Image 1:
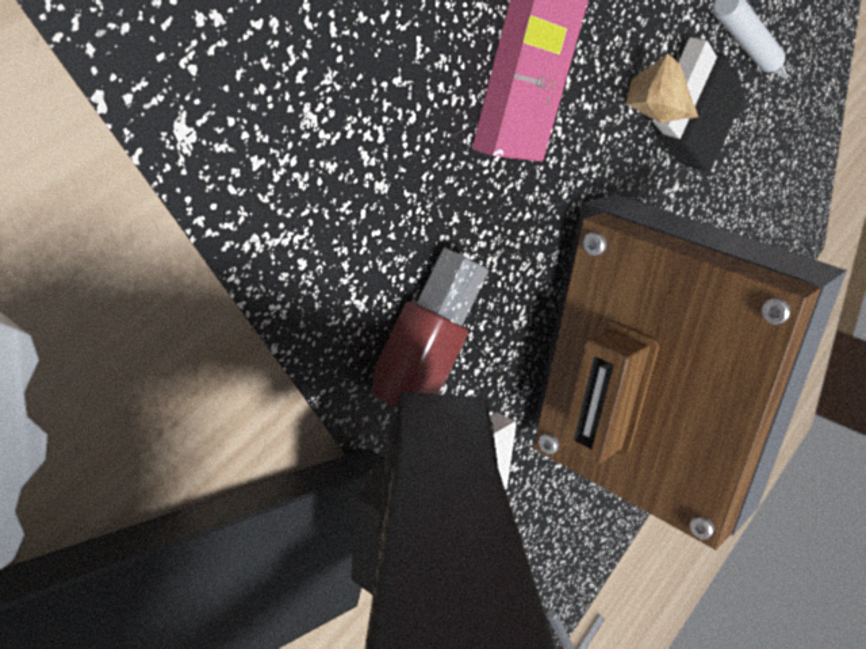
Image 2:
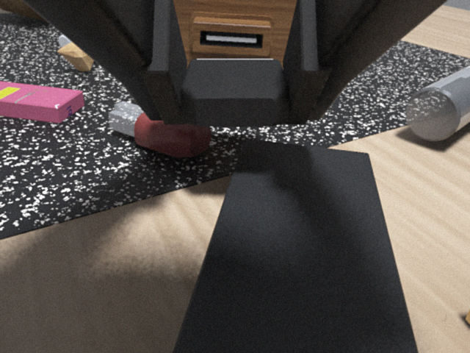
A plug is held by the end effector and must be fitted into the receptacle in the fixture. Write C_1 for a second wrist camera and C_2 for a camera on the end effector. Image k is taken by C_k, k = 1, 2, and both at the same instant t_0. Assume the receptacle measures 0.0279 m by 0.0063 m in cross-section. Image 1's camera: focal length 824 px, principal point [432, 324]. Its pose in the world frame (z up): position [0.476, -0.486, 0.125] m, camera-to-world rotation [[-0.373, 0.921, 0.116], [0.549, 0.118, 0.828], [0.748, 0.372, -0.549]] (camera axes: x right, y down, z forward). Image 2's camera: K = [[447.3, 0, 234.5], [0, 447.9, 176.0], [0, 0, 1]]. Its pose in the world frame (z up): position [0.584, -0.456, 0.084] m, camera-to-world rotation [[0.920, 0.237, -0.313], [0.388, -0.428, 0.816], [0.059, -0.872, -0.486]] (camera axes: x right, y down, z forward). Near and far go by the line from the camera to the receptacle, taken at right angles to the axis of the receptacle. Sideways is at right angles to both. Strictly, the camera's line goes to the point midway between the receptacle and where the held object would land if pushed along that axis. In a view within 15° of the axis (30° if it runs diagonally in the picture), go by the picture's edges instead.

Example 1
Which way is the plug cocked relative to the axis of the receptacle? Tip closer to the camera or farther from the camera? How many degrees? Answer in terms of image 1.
0°
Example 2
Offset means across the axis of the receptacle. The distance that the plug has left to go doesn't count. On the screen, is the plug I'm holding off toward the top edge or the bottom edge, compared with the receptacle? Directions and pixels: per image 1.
bottom
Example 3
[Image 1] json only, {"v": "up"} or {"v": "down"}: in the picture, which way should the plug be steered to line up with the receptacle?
{"v": "up"}
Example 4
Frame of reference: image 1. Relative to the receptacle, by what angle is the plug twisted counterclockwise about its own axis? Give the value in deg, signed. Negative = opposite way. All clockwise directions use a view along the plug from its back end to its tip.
3
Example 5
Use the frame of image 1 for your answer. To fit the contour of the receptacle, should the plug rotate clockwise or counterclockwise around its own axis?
Clockwise
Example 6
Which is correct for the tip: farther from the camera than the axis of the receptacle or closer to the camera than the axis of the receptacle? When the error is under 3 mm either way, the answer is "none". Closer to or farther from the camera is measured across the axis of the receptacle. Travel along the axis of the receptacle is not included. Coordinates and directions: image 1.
none
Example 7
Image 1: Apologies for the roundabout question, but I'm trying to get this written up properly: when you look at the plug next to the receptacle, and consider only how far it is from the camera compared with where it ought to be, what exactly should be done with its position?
Move it closer to the camera
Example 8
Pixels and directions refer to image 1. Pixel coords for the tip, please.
[499, 465]
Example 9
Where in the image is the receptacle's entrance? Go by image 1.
[593, 403]
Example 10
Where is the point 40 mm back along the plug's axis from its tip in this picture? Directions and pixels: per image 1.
[385, 537]
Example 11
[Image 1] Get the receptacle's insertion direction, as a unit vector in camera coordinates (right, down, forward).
[0.65, -0.25, 0.72]
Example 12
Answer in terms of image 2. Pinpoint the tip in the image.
[234, 67]
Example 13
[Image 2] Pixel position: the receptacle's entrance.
[231, 39]
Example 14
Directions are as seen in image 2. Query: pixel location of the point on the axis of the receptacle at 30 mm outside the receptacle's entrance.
[230, 56]
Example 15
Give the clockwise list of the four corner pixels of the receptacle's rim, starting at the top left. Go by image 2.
[200, 30], [263, 34], [262, 48], [199, 44]
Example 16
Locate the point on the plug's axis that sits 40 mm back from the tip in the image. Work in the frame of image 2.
[235, 106]
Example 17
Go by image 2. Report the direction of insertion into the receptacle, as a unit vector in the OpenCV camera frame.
[0.00, -0.49, 0.87]
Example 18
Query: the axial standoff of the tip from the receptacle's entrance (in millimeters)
43 mm
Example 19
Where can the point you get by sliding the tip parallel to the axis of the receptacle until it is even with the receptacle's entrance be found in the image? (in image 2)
[234, 40]
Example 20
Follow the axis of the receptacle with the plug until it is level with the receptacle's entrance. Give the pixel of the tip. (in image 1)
[591, 408]
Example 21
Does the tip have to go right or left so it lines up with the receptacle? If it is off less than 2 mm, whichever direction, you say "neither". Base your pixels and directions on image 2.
neither
